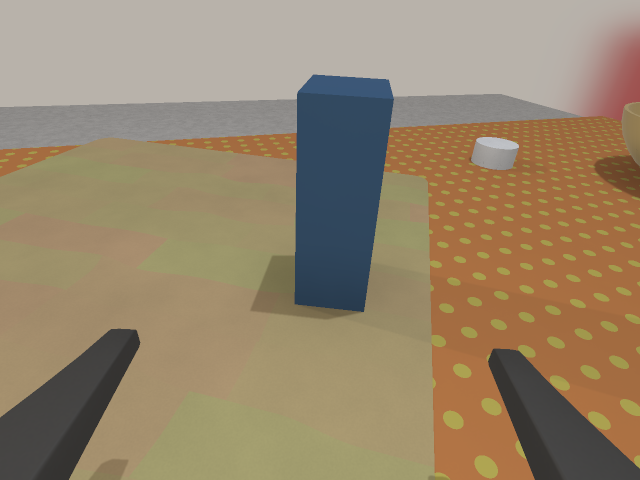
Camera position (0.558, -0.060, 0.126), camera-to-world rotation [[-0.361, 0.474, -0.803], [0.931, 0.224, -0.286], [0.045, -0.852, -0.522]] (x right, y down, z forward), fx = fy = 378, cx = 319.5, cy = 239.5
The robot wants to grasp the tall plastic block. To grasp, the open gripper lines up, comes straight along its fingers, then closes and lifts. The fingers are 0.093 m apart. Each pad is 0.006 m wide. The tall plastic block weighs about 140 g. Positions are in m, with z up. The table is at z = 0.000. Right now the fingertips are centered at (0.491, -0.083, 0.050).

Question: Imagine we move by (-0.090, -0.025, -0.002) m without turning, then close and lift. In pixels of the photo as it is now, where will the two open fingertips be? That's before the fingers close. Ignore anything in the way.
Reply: (239, 195) and (433, 205)

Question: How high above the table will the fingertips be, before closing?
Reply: 0.048 m

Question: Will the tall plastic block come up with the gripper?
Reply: Yes

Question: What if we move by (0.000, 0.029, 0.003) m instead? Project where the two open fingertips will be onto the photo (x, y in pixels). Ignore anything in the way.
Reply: (234, 363) and (625, 383)

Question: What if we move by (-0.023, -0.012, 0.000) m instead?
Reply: (163, 276) and (451, 291)

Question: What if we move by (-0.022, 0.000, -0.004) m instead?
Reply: (193, 298) and (486, 314)

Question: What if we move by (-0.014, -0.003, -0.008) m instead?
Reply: (169, 320) and (472, 336)

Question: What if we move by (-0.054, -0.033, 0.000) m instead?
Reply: (174, 221) and (404, 233)
